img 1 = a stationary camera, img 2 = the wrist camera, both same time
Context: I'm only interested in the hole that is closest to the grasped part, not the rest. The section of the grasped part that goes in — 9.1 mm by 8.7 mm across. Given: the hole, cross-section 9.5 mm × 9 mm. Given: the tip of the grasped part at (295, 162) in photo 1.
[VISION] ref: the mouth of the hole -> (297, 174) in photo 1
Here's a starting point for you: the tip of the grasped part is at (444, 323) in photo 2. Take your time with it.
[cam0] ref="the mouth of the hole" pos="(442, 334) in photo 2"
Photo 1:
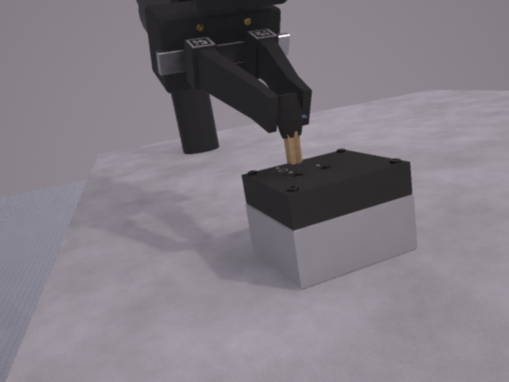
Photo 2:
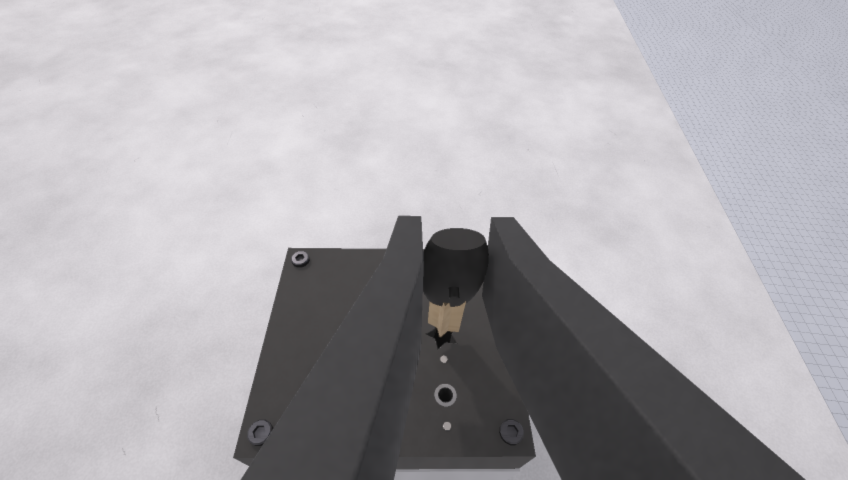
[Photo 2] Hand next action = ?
It's lined up and straight, so slide it straight in.
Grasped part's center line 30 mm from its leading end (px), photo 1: (288, 109)
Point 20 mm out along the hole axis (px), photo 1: (292, 140)
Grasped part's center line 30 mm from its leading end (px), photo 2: (454, 262)
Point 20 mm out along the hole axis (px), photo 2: (448, 300)
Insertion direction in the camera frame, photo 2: [-0.03, 0.62, 0.78]
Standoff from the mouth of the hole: 7.1 mm
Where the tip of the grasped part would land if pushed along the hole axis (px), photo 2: (442, 334)
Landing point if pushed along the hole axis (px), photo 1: (297, 174)
